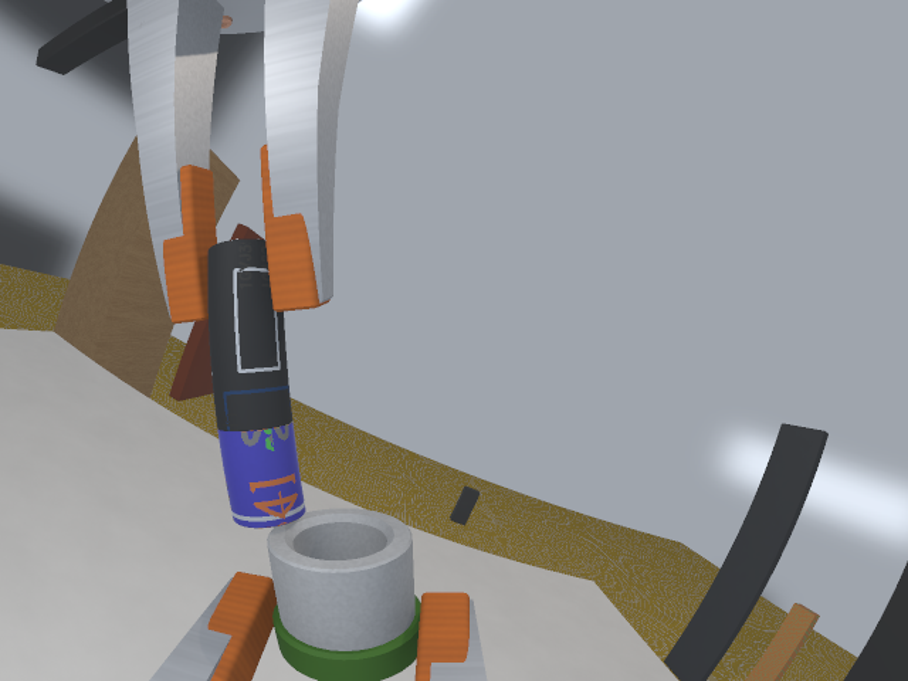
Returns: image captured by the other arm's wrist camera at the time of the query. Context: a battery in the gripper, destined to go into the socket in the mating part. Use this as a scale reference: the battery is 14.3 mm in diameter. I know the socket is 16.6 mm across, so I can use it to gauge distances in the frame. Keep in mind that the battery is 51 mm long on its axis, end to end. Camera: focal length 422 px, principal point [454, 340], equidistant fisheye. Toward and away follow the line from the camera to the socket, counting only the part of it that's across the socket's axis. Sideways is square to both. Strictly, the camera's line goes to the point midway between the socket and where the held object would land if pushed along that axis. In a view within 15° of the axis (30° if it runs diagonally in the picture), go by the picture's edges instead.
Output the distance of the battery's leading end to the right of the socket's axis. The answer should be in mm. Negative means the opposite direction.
-12.4
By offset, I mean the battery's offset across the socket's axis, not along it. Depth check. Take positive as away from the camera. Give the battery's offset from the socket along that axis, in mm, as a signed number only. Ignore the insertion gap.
+8.8
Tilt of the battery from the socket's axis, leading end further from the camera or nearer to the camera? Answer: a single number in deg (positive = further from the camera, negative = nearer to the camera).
-2.8
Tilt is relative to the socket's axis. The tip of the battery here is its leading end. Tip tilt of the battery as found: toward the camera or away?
As found, the tip is tilted 2.8° toward the camera.
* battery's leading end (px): [269, 515]
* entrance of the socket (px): [339, 534]
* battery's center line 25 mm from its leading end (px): [250, 384]
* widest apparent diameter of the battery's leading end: 73 px
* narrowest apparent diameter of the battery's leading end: 25 px
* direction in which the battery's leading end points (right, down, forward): [0.09, 1.00, -0.03]
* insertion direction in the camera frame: [0.00, 1.00, -0.01]
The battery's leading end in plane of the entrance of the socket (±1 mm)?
yes
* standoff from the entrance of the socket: 0.7 mm
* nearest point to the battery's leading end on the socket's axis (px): [338, 530]
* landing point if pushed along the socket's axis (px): [270, 518]
